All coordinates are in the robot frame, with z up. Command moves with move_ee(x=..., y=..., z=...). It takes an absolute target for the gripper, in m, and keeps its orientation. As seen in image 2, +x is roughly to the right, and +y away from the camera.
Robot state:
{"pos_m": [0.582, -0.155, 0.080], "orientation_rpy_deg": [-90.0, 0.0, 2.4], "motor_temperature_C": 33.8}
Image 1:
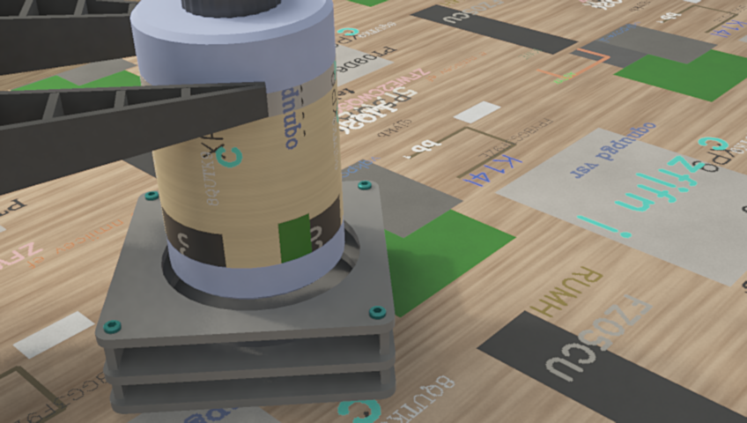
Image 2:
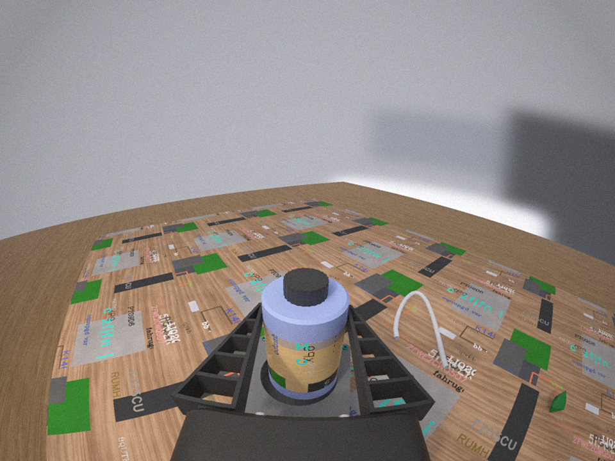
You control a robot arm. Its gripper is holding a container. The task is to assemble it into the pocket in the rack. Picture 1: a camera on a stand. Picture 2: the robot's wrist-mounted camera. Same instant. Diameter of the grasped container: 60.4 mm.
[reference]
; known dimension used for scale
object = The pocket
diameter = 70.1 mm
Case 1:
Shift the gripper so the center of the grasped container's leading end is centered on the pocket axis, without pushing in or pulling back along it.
move_ee(x=0.578, y=-0.154, z=0.080)
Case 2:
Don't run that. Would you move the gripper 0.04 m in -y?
move_ee(x=0.582, y=-0.195, z=0.080)
